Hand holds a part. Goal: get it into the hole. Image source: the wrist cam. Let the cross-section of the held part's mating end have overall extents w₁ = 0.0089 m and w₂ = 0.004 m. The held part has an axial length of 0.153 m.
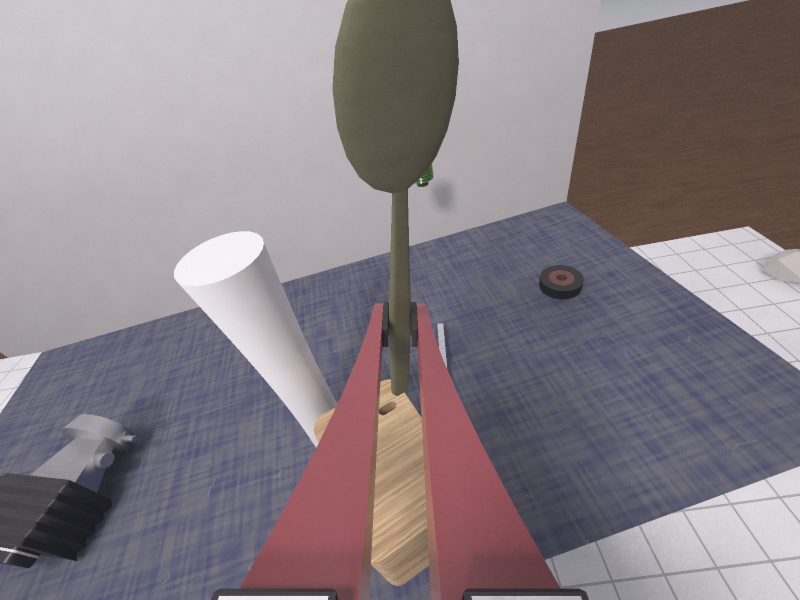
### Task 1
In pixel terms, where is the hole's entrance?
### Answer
(387, 408)

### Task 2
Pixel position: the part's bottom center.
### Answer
(399, 392)

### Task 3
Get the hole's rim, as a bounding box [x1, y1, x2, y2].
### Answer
[378, 401, 396, 415]

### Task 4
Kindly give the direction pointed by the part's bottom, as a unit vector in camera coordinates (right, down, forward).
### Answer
[0.00, 0.64, 0.77]

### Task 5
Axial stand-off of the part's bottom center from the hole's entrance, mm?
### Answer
15.9 mm

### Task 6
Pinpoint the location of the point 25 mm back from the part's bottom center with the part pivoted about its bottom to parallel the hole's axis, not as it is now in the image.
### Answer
(390, 361)

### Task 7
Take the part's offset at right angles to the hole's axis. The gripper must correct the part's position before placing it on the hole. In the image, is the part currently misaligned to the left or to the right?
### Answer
To the right

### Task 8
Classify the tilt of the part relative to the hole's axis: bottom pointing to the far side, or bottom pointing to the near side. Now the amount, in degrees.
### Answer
9.7 degrees to the far side

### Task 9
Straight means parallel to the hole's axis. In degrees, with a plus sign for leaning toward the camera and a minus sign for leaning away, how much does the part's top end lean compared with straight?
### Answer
+9.7°

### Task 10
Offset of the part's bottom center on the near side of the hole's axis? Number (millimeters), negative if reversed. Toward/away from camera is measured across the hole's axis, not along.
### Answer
3.9

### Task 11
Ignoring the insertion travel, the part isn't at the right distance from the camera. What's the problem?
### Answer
It's too close to the camera.

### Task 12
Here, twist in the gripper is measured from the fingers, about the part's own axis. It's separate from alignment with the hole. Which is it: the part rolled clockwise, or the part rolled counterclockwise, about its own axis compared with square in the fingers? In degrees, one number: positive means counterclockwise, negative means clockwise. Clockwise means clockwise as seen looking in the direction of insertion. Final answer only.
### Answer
30.4

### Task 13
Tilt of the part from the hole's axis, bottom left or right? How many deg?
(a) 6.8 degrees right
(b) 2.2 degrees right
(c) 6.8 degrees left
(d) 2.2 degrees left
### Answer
c

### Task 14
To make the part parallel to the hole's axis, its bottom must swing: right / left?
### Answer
right
